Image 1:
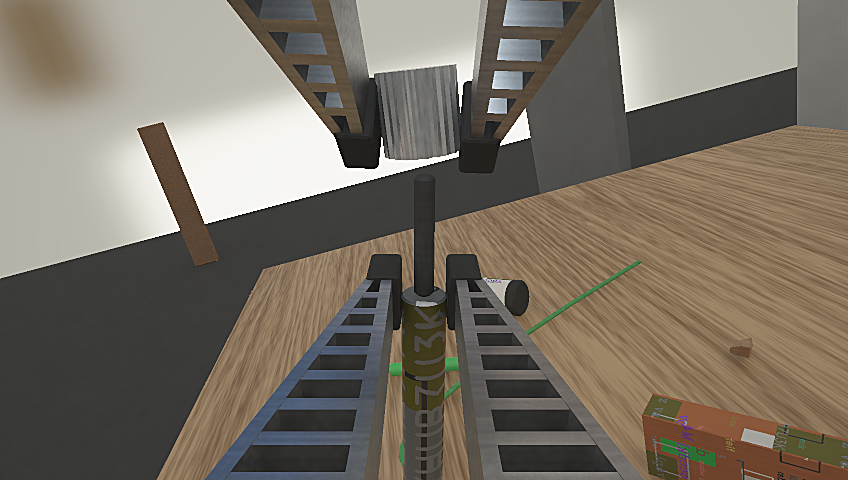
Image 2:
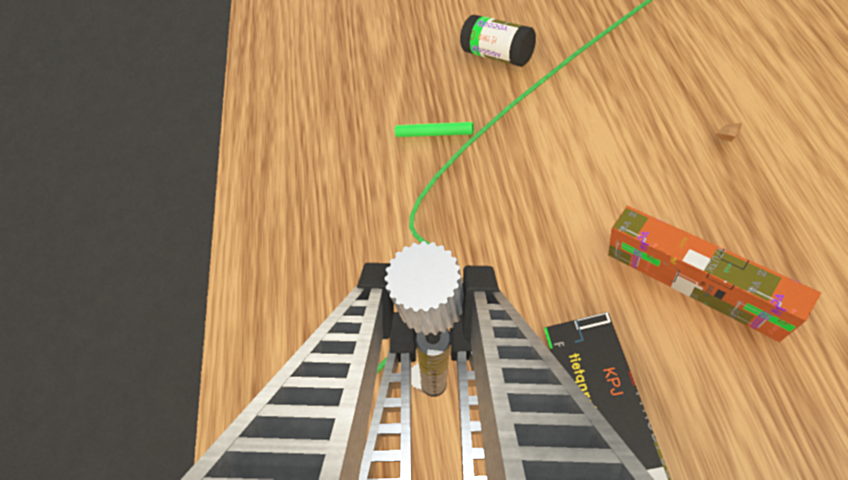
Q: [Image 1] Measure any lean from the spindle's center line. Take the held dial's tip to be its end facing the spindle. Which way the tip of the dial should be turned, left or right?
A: It should be turned to the left.
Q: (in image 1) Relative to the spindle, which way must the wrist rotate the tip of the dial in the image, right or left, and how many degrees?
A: Left, 6.4 degrees
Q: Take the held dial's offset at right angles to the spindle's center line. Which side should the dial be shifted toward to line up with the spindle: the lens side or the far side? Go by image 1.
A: the far side
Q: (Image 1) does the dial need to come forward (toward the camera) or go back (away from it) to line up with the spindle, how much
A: back, 1.4 mm
